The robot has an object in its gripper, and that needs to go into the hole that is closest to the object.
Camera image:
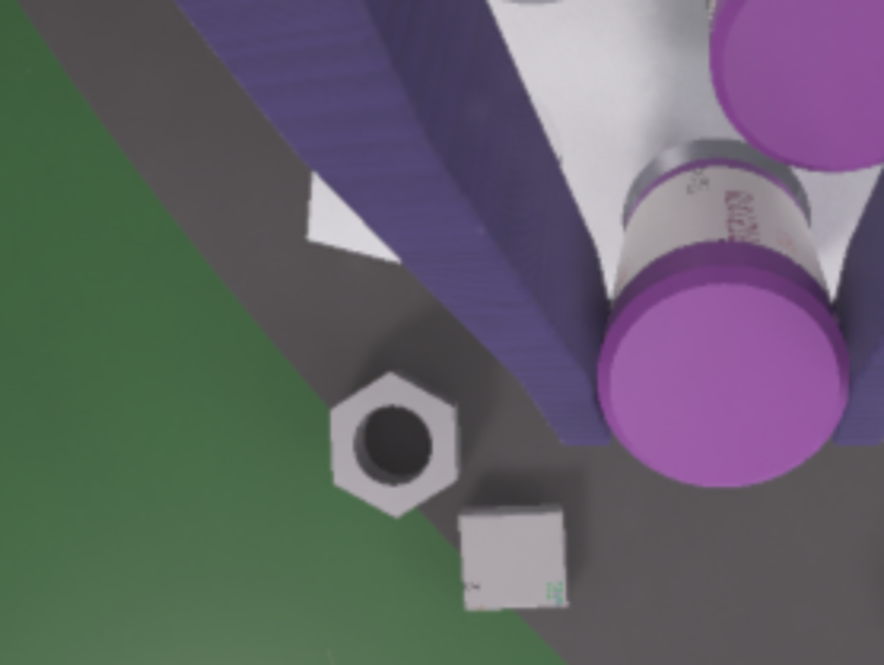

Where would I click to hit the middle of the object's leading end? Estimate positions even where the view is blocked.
(716, 243)
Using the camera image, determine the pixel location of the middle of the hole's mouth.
(716, 222)
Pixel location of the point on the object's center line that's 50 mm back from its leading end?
(722, 355)
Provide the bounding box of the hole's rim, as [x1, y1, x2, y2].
[622, 138, 810, 298]
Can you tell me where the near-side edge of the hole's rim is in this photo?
(716, 138)
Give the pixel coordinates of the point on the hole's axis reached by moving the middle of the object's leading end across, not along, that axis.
(716, 235)
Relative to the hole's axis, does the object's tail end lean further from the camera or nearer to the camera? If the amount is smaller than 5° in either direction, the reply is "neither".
Nearer
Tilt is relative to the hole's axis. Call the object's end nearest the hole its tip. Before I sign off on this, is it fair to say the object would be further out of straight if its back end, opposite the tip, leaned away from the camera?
No
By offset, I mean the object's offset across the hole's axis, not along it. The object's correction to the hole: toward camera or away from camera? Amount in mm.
Toward camera, 2.0 mm.
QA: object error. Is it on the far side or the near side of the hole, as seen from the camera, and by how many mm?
Far side, 2.0 mm
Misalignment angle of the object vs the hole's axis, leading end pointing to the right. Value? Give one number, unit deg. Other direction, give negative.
-1
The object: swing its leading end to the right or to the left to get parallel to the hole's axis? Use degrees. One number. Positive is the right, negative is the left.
+1
